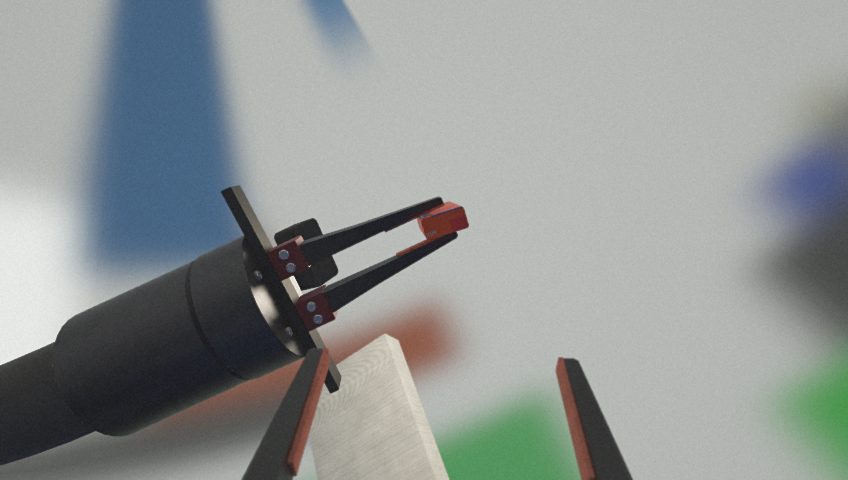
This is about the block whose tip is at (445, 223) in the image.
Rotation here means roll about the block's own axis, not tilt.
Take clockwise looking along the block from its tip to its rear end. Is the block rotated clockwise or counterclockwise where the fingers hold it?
Clockwise
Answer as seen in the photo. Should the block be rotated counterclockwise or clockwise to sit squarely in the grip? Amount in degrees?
Counterclockwise, 7.4°
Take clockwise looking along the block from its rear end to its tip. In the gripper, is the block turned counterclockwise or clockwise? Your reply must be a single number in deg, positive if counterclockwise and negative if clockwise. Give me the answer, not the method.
+7.4
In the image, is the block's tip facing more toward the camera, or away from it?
Toward
